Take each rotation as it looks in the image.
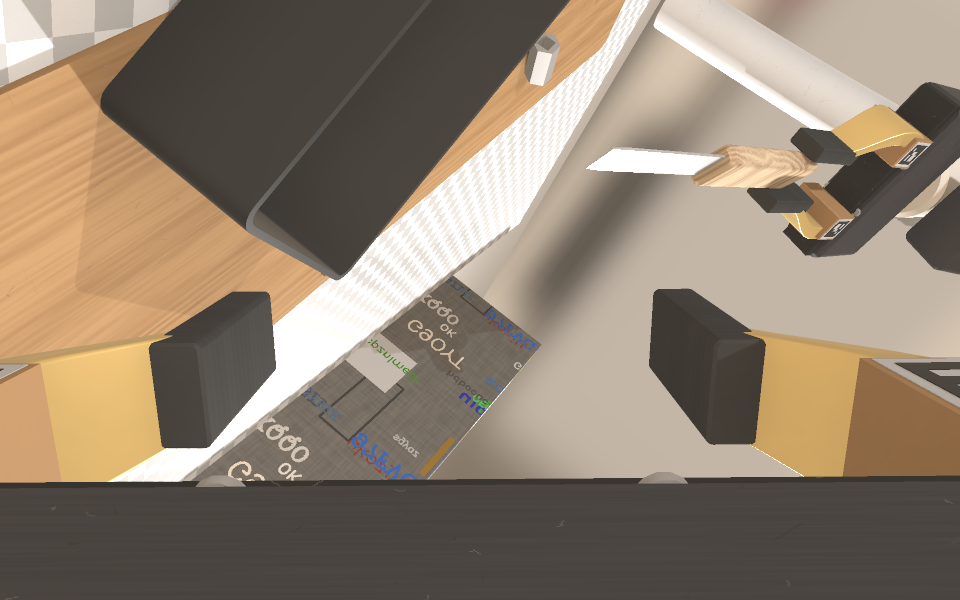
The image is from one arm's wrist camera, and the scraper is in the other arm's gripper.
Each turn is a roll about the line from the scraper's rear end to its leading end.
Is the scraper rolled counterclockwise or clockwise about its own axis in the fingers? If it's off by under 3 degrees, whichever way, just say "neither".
clockwise

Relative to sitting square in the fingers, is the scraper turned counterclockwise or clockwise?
clockwise
